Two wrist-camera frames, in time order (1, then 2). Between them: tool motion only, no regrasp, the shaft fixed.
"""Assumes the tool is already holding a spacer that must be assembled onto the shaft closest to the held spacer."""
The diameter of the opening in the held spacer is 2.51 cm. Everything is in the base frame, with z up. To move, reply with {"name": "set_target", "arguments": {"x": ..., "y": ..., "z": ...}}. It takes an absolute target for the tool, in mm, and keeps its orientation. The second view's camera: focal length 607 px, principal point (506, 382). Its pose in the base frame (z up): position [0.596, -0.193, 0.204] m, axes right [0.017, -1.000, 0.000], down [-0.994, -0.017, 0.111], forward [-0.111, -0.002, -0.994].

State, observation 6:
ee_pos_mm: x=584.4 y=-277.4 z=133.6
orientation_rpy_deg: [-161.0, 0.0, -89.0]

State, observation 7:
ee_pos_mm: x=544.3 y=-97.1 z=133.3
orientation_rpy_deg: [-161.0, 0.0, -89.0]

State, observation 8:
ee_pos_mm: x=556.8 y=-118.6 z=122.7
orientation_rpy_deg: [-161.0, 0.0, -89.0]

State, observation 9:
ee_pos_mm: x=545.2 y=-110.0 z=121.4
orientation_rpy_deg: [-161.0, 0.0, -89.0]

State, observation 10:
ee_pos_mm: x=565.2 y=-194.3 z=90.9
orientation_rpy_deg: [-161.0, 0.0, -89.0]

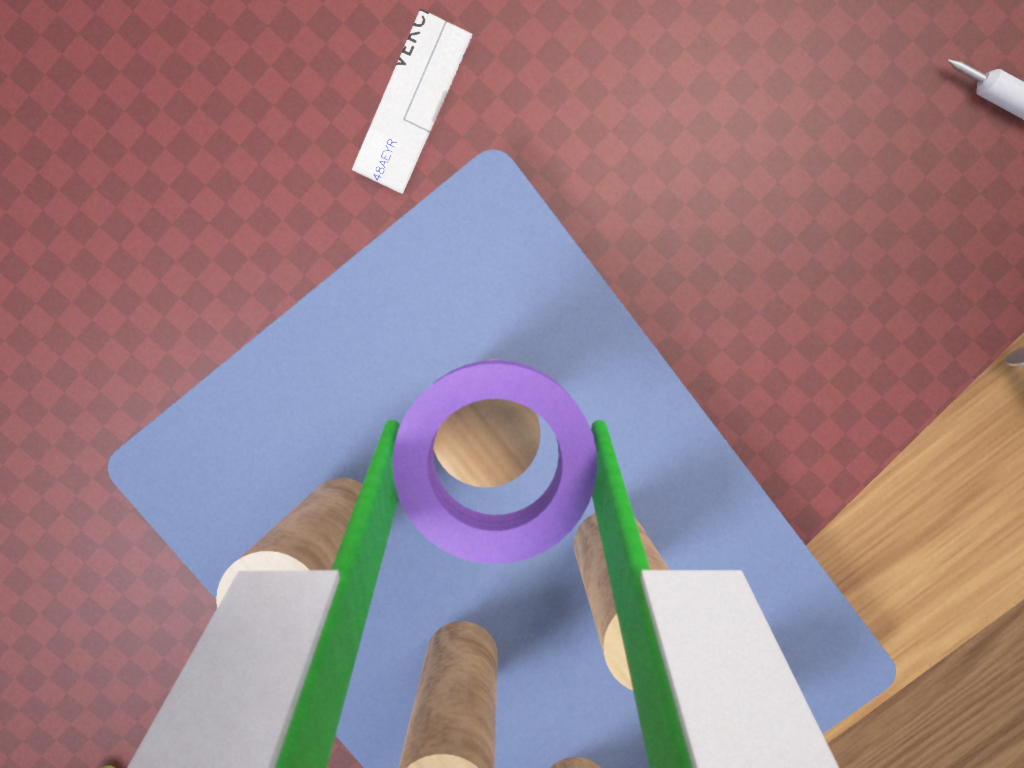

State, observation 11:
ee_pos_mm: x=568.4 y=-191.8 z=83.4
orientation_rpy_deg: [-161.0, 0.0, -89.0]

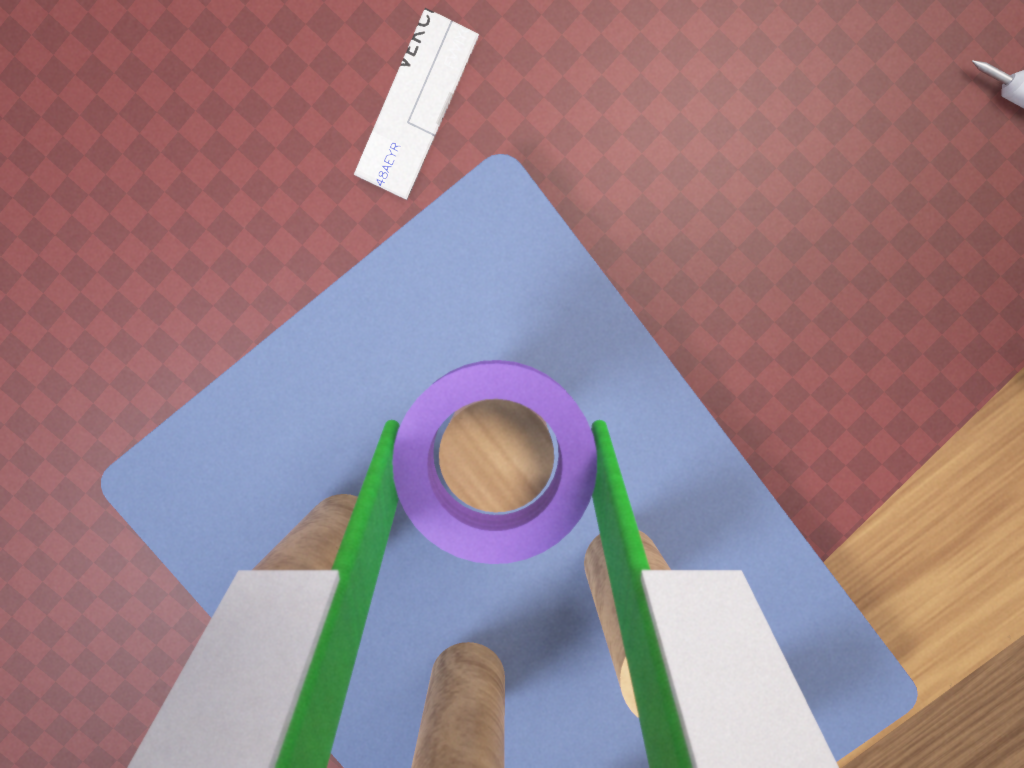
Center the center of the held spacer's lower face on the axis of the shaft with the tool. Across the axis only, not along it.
{"name": "set_target", "arguments": {"x": 566.9, "y": -191.9, "z": 83.4}}

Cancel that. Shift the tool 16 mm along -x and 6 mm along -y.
{"name": "set_target", "arguments": {"x": 552.4, "y": -197.8, "z": 83.4}}
